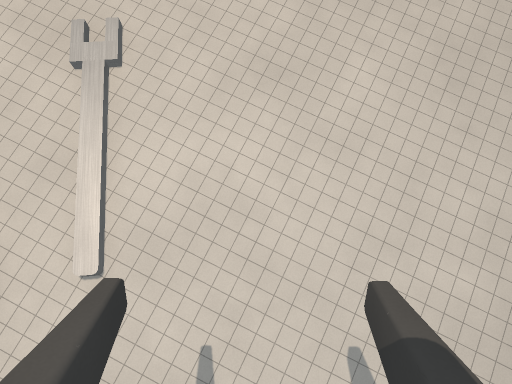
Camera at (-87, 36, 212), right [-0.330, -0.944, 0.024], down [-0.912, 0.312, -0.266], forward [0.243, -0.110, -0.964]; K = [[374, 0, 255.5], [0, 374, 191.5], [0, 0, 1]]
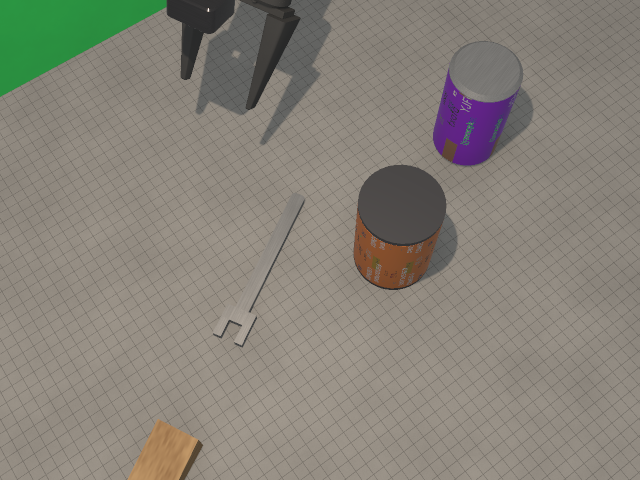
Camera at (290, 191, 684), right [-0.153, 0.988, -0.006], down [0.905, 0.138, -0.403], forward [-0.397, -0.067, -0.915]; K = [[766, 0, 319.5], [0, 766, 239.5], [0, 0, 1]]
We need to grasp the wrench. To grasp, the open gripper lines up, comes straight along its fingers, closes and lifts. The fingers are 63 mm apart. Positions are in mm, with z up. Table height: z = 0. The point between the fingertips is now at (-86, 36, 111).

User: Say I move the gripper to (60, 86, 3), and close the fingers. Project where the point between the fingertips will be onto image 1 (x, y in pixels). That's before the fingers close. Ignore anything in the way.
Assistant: (92, 90)

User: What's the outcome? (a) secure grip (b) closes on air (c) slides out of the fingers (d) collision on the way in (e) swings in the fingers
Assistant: a

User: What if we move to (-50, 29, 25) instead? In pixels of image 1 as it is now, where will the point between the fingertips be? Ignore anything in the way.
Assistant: (236, 219)
